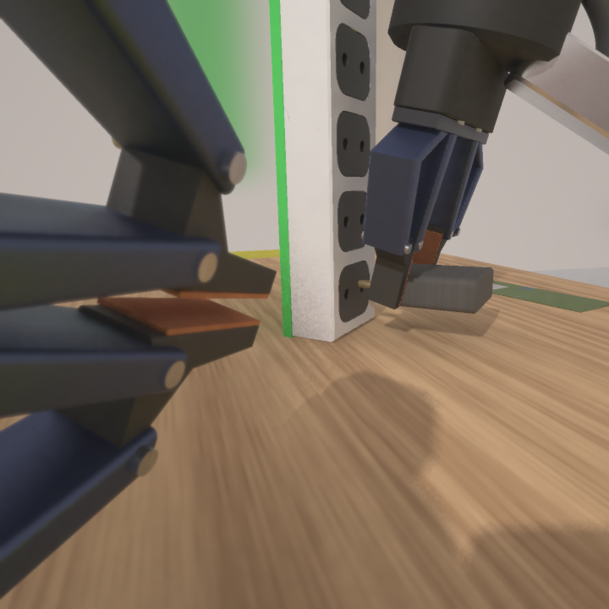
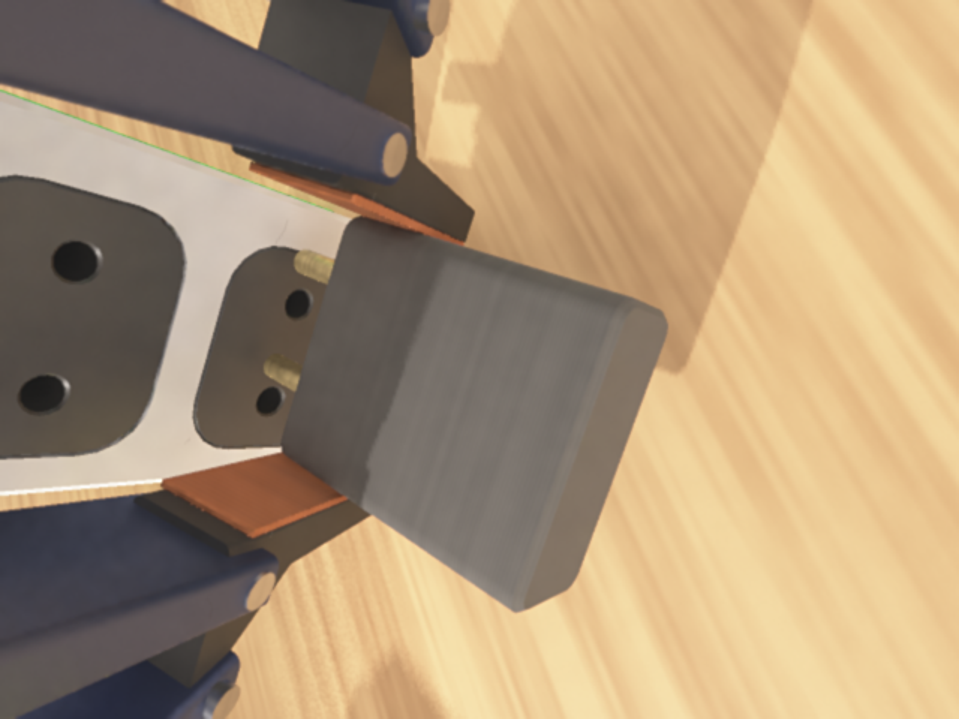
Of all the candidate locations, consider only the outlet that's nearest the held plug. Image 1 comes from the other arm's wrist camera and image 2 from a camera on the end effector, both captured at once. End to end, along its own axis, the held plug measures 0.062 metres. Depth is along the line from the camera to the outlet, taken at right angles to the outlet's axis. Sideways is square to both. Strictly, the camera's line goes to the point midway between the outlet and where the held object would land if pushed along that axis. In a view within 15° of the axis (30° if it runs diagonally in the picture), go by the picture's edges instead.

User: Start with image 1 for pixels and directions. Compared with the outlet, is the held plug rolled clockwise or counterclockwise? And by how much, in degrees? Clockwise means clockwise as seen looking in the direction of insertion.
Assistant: 0.0°
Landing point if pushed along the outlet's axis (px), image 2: [277, 308]
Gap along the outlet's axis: 3.1 mm
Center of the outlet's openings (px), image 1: [355, 290]
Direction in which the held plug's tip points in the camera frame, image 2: [-0.77, -0.33, 0.55]
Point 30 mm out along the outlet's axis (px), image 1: [408, 295]
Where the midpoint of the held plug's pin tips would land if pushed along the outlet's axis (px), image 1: [361, 280]
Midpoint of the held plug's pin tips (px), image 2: [287, 313]
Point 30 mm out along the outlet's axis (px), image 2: [398, 414]
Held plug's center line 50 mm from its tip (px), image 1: [459, 287]
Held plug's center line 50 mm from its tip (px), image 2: [516, 422]
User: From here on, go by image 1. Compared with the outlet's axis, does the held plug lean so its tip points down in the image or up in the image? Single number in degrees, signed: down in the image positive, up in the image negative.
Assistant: 0.3
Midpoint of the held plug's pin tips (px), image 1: [366, 280]
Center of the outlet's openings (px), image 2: [284, 353]
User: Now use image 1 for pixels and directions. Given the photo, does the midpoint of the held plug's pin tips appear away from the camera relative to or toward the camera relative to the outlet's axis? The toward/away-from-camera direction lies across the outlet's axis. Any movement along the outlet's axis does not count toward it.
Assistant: Away
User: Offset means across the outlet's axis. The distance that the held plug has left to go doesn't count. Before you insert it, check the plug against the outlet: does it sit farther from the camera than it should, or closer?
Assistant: Farther
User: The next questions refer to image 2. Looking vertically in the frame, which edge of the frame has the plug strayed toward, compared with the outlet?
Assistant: The top edge
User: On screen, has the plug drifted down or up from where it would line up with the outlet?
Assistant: Up
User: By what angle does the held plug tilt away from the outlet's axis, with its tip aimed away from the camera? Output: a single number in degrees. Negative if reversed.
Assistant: 0.3
